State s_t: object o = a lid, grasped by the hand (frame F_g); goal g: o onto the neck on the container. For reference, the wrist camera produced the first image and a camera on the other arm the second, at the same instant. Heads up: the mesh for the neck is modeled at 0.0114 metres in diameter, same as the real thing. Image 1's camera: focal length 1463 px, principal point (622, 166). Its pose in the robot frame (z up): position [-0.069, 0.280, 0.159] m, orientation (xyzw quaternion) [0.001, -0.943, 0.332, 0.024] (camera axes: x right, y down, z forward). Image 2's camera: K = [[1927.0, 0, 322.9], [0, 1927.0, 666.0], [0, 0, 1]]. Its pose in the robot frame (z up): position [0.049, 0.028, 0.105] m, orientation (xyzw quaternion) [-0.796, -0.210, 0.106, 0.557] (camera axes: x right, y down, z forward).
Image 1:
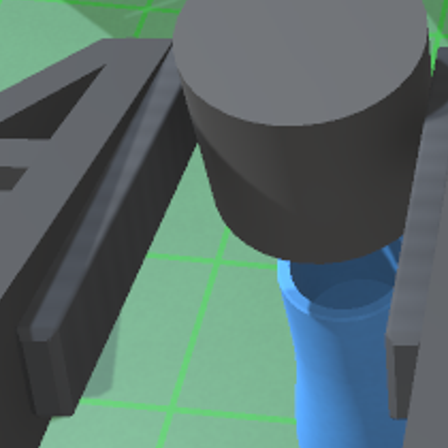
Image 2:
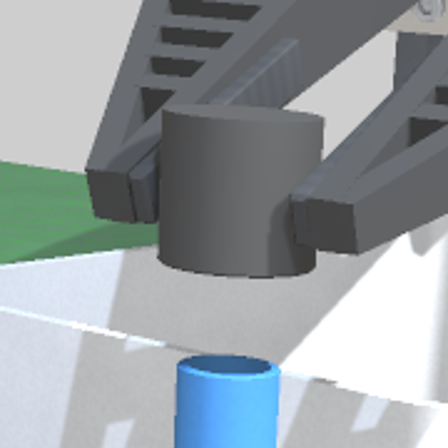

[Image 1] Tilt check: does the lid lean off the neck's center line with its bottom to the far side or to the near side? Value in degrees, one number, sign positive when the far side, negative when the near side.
0
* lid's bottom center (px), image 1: (326, 174)
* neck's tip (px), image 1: (347, 261)
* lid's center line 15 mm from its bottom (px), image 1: (302, 37)
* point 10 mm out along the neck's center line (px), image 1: (334, 186)
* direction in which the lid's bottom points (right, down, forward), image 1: [-0.05, 0.62, 0.78]
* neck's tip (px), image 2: (228, 365)
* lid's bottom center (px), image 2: (236, 264)
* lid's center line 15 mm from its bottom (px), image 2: (243, 119)
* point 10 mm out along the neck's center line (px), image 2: (233, 273)
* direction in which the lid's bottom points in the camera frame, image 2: [-0.06, 0.93, 0.35]
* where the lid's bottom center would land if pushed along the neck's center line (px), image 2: (231, 366)
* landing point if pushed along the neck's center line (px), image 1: (341, 258)
